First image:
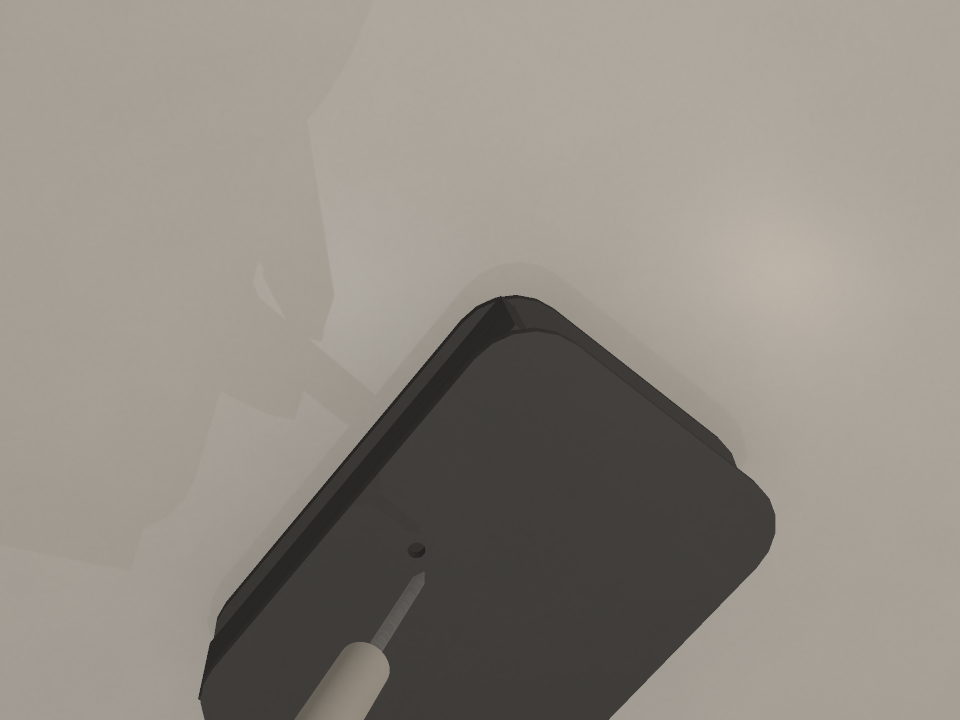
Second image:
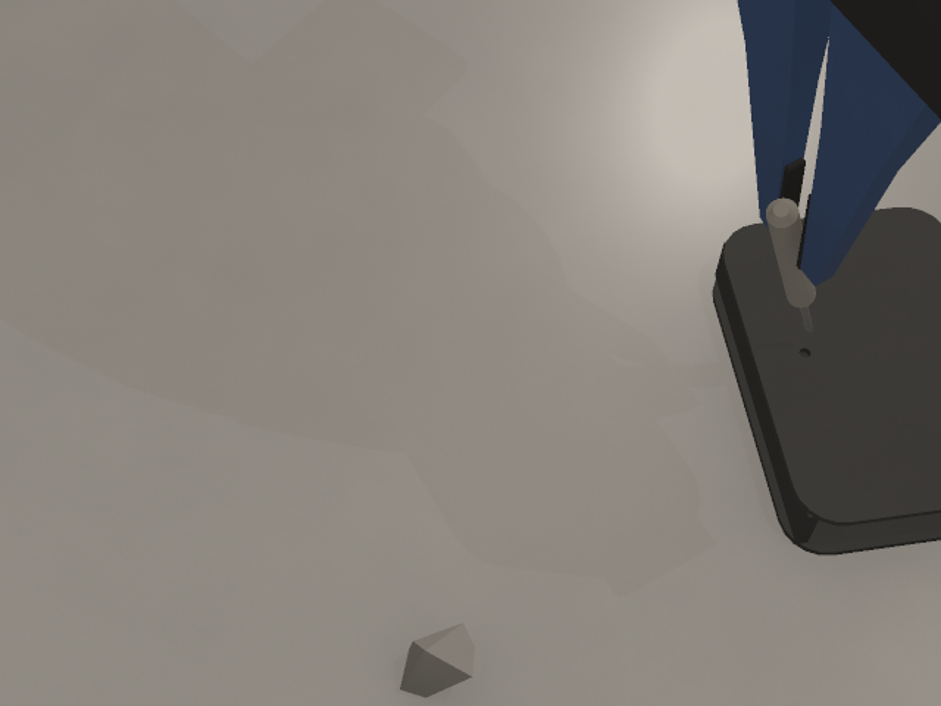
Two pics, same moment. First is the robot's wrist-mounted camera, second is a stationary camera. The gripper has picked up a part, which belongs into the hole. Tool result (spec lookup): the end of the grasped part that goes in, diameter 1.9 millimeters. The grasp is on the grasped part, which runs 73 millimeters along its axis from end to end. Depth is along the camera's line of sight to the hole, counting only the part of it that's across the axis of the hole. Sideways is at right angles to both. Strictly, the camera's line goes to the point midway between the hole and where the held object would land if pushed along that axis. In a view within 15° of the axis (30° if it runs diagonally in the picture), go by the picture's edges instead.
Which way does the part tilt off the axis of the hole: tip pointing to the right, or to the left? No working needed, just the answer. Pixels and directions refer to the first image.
Right
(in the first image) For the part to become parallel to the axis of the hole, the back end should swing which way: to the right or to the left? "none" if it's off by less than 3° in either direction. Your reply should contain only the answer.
Right
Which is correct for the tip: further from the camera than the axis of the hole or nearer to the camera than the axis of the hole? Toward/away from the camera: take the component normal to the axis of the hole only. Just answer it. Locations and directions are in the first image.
Nearer
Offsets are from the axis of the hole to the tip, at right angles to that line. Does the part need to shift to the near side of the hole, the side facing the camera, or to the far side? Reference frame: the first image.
far
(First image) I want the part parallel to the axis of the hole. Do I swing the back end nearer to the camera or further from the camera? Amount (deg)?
7.8° further
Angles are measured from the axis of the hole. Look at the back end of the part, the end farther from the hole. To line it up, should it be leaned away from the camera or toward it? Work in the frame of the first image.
Away
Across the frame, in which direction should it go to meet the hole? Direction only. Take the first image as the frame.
left
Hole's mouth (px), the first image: (416, 550)
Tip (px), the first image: (423, 572)
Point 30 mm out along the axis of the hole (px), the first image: (431, 673)
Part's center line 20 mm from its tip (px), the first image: (379, 642)
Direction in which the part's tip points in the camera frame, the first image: [0.24, -0.25, 0.94]
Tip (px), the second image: (810, 332)
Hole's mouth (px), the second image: (805, 352)
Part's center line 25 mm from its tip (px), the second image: (801, 295)
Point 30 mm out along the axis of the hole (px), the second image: (832, 284)
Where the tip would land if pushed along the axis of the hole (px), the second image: (803, 349)
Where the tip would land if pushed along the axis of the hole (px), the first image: (420, 544)
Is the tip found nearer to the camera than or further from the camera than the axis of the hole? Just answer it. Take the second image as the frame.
Further
